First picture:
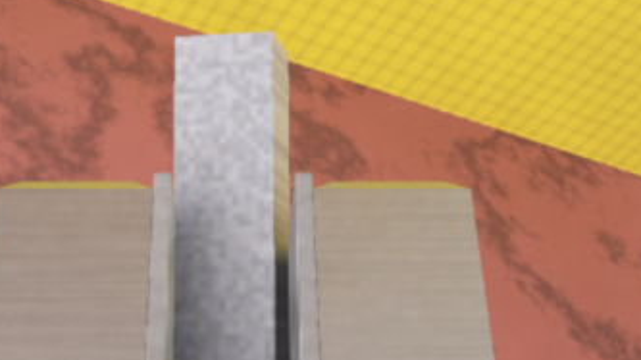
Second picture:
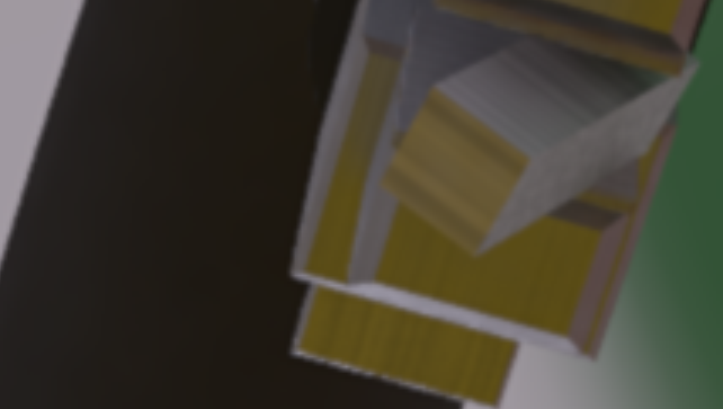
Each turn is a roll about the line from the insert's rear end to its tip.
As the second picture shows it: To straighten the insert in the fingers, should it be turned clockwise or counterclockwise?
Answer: Counterclockwise
